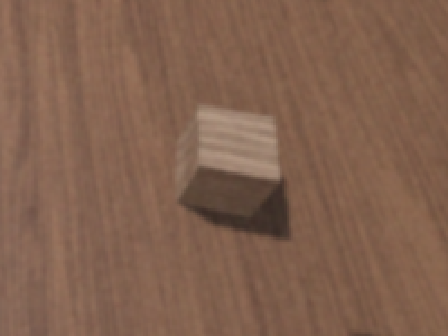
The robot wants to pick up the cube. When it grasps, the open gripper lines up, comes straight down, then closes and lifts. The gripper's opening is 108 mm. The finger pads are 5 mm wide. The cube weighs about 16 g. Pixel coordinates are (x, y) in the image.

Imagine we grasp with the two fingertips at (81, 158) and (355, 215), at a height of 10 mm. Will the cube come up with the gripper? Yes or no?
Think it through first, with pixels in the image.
Way in: clear.
The fingers overlap it by 20 mm from their tips.
Width at the pads: 29 mm
Once gripped, the pads press on it head-on.
Weight: about 16 g
Center of mass: (224, 160), 10 mm horizontally from the middle of where it's gripped
The pads can hold that.
Answer: Yes
